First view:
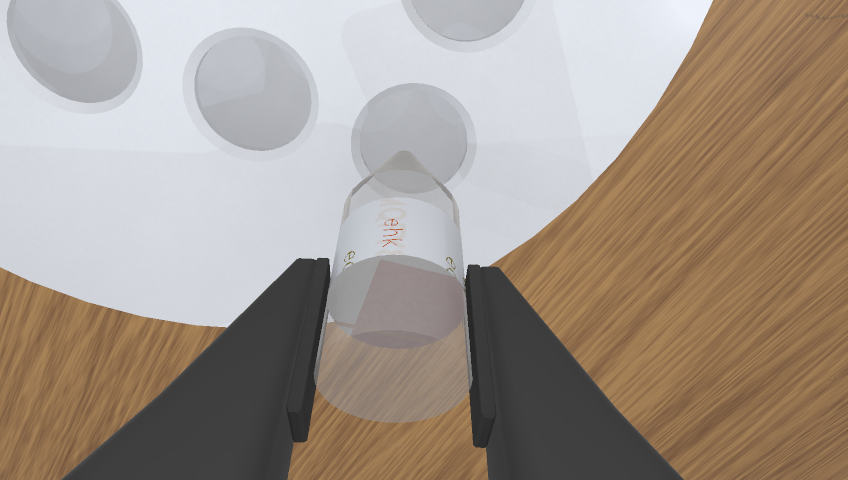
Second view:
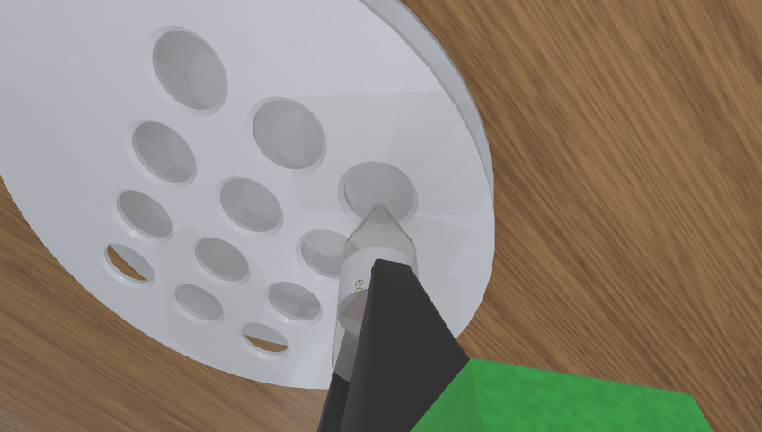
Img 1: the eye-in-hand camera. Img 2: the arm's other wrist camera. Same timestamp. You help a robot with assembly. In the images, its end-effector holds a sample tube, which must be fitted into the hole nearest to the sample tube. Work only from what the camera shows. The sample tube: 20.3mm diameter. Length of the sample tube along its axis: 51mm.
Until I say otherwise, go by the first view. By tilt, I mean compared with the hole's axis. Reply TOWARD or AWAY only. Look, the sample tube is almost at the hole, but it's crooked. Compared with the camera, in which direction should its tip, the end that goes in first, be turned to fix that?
AWAY
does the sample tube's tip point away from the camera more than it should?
no
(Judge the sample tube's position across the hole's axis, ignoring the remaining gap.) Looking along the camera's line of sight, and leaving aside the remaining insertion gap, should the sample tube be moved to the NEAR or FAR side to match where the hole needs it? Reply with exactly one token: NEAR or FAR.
NEAR
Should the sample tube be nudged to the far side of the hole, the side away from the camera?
No
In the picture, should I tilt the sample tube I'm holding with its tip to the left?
Yes
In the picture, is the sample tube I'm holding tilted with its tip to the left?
No
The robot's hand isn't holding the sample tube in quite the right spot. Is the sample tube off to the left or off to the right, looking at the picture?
It's off to the left.
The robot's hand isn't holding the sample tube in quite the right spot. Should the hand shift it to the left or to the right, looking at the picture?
It should shift it to the right.
